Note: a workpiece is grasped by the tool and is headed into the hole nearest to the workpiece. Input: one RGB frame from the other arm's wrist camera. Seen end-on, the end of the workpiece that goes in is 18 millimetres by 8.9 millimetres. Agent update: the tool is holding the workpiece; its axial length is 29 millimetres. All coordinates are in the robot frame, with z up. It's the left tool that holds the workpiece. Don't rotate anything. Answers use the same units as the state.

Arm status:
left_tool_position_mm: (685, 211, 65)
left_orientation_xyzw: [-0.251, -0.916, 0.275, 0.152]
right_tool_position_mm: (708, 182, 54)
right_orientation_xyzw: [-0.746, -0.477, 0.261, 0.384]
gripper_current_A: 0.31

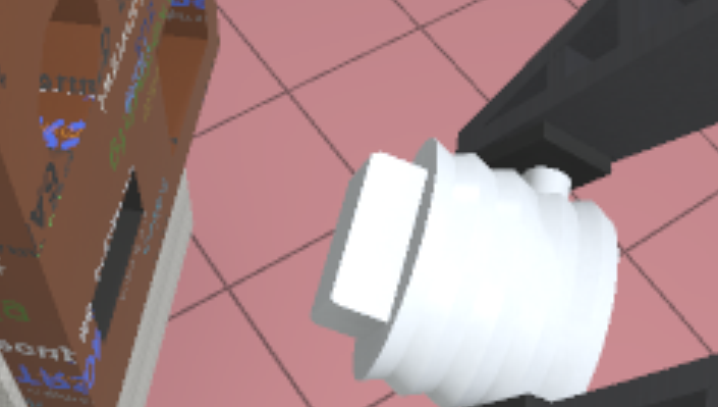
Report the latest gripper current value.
0.31 A
